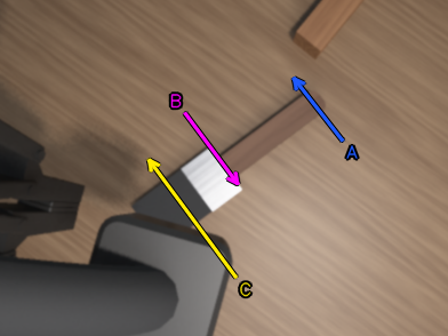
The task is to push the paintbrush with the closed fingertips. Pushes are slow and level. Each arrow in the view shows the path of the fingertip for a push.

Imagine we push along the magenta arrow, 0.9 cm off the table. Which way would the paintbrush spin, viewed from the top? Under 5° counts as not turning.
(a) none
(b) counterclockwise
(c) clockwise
c
